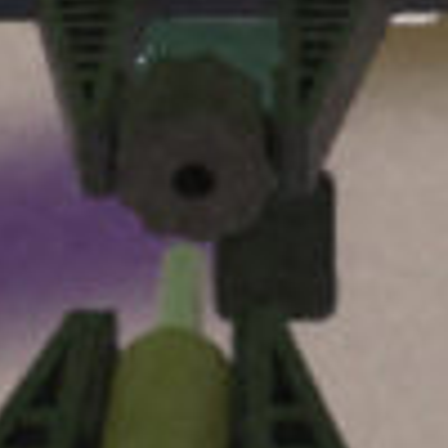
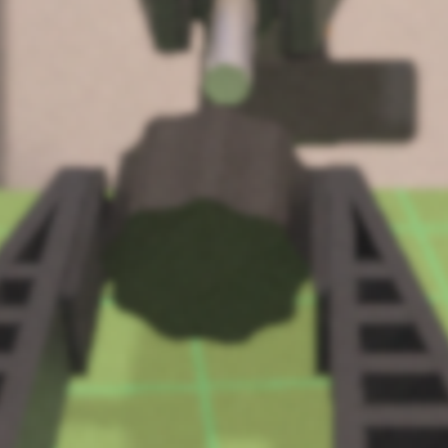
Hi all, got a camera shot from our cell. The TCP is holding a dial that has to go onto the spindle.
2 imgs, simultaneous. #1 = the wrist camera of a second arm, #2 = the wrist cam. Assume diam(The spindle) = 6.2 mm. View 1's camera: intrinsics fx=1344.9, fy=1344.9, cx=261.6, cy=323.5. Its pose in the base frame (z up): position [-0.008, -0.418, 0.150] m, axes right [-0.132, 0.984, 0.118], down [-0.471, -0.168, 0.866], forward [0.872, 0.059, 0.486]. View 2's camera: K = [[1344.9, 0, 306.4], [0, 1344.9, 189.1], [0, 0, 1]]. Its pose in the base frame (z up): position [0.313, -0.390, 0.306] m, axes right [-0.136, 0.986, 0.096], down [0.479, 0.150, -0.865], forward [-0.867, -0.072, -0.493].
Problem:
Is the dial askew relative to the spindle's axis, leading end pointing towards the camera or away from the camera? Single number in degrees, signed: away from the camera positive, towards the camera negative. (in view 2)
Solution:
-10
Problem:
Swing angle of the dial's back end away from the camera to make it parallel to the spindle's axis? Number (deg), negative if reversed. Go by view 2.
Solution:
-10
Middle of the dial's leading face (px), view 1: [194, 180]
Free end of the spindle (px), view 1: [185, 264]
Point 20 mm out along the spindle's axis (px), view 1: [192, 195]
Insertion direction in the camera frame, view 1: [0.00, 0.53, -0.85]
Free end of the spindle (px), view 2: [226, 83]
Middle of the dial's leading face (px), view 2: [216, 179]
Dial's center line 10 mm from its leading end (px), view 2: [209, 237]
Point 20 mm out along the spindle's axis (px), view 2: [218, 159]
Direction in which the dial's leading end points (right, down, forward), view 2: [0.03, -0.67, 0.74]
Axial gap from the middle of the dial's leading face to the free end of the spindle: 24.8 mm
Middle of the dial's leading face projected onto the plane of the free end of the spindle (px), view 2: [226, 83]
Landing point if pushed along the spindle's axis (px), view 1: [185, 264]
